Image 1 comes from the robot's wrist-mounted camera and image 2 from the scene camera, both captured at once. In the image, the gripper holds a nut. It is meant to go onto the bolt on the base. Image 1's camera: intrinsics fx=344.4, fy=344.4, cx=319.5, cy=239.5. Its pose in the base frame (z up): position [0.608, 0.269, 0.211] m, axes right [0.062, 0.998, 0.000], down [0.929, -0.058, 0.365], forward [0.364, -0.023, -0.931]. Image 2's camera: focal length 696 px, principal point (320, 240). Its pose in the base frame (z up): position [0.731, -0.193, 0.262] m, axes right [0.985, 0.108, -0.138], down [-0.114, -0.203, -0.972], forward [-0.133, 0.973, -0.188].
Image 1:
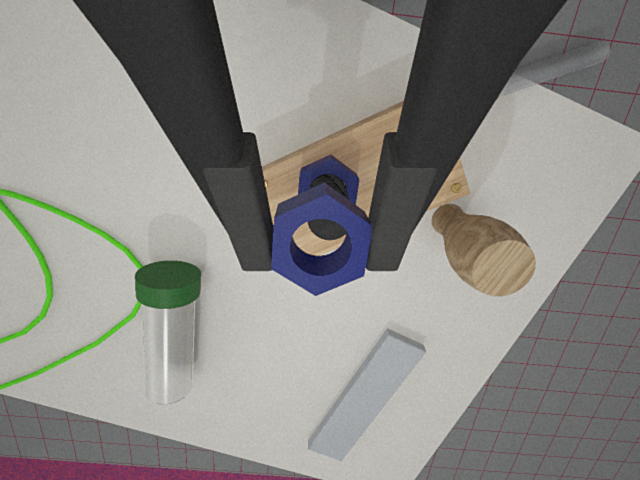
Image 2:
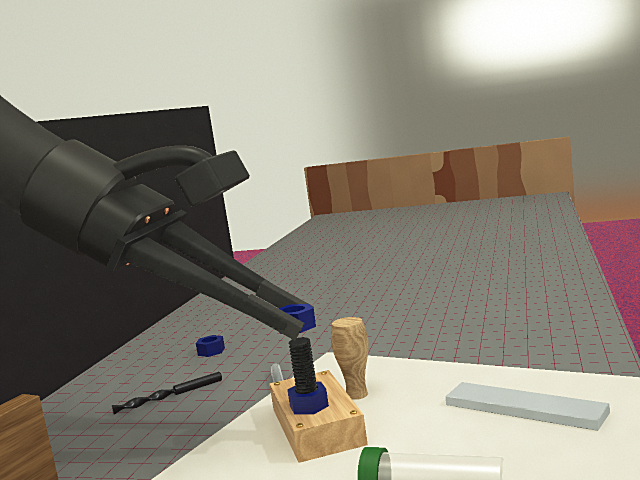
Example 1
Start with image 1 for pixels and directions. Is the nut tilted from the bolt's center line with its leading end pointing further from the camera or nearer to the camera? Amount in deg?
1 degree nearer
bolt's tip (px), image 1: (330, 219)
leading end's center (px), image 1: (319, 230)
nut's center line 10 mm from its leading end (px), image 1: (320, 243)
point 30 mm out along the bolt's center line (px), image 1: (333, 256)
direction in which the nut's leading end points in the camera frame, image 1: [-0.04, -0.37, 0.93]
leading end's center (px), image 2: (296, 327)
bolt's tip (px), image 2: (299, 340)
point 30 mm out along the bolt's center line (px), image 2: (293, 300)
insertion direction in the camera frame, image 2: [0.14, 0.97, 0.19]
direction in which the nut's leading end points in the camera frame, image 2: [0.12, 0.98, 0.15]
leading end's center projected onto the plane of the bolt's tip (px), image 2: (298, 342)
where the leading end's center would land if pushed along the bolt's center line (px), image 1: (319, 219)
